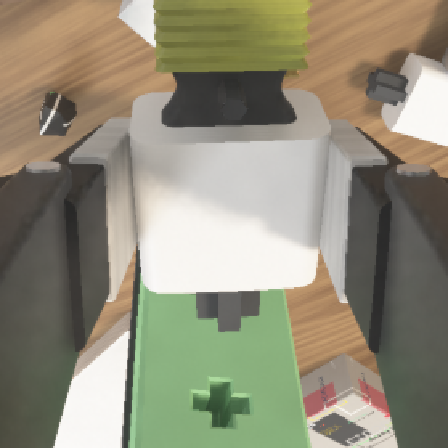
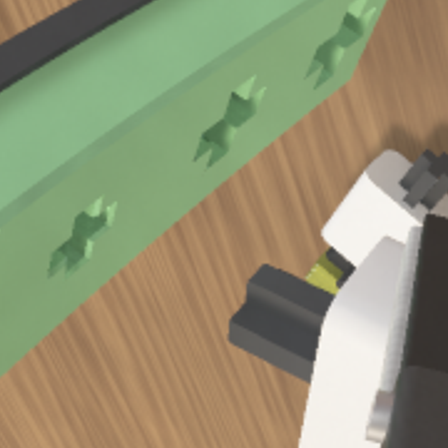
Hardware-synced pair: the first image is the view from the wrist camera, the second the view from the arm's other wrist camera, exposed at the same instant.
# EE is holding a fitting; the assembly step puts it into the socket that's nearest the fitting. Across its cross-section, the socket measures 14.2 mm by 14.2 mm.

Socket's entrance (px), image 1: (222, 402)
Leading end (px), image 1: (227, 310)
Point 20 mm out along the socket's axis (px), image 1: (240, 354)
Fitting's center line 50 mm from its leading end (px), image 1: (228, 111)
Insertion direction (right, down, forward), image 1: [-0.21, 0.88, 0.42]
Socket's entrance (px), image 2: (82, 239)
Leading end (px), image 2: (251, 303)
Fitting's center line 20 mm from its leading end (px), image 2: (368, 361)
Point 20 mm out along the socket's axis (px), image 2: (181, 313)
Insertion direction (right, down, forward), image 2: [-0.81, -0.59, 0.05]
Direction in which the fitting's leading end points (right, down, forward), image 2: [-0.88, -0.45, 0.18]
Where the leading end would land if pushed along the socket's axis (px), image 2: (111, 201)
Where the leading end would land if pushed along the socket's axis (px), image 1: (203, 382)

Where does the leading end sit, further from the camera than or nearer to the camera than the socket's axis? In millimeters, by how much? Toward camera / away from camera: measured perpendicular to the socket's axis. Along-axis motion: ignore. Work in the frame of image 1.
Further, 4 mm

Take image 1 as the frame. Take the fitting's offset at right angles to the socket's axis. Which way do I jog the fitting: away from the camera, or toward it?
toward

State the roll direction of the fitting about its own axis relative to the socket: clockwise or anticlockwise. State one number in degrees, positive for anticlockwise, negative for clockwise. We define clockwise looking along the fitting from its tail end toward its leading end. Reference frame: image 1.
1

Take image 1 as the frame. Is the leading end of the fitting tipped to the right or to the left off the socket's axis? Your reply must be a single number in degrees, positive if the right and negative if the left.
12

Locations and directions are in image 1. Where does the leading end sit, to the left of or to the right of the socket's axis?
Left
